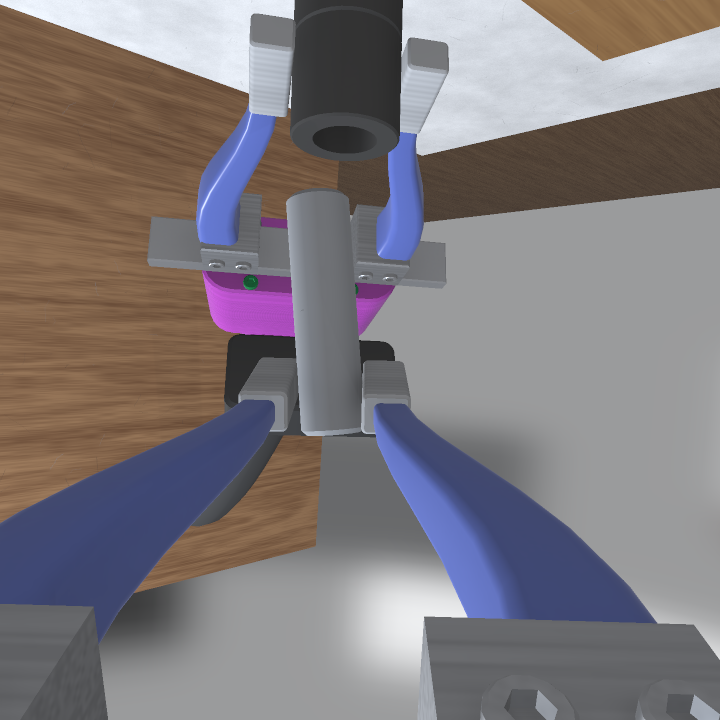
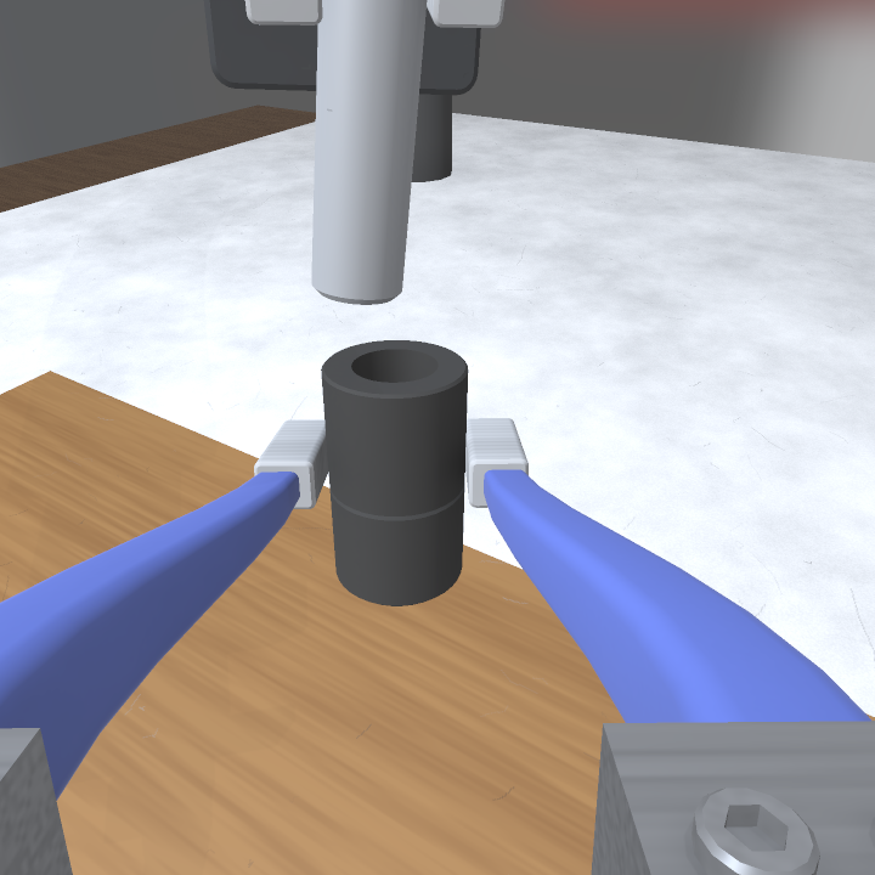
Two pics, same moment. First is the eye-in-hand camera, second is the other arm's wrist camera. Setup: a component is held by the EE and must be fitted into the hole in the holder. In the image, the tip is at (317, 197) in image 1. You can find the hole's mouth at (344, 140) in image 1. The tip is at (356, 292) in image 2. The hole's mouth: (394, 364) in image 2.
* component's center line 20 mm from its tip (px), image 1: (324, 301)
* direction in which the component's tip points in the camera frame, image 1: [-0.07, -1.00, 0.05]
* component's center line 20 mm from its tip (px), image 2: (365, 130)
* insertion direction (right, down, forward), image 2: [-0.01, 0.88, 0.47]
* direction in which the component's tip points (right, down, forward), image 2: [-0.11, 0.88, 0.46]
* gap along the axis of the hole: 1.09 cm
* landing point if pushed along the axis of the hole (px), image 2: (360, 368)
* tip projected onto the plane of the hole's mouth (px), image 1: (319, 141)
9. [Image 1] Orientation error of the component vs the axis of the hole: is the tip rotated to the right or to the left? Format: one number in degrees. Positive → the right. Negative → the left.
-6
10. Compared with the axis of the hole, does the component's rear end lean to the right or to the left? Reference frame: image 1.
right
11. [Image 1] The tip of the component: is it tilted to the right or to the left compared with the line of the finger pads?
left
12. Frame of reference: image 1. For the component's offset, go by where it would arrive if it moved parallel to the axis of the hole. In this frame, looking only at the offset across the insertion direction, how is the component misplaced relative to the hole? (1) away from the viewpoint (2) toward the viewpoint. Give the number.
1
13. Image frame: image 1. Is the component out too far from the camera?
Yes
